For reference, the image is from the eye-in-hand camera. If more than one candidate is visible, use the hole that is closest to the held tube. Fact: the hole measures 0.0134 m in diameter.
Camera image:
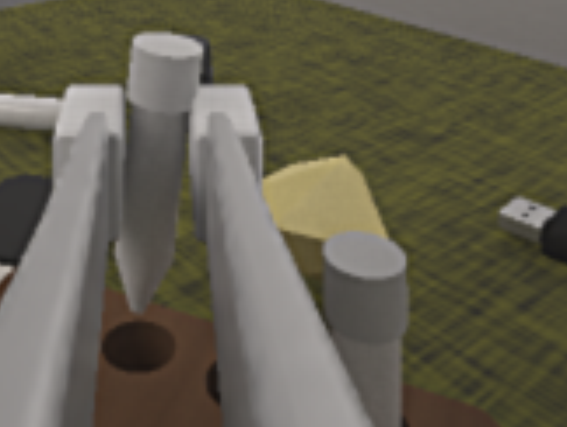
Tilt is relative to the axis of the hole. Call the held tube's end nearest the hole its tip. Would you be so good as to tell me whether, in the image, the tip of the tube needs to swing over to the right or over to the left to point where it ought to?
It needs to swing 7° over to the right.
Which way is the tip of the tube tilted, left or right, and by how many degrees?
Left, 7 degrees
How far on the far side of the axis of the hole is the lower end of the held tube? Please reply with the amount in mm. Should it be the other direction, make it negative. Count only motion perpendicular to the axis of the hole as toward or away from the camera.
-0.8
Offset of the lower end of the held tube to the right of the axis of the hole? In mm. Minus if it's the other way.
-0.2
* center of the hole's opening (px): [138, 345]
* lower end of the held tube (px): [137, 308]
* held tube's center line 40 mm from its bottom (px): [163, 82]
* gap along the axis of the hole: 7.1 mm
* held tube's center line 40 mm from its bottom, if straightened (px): [138, 80]
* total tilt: 7°
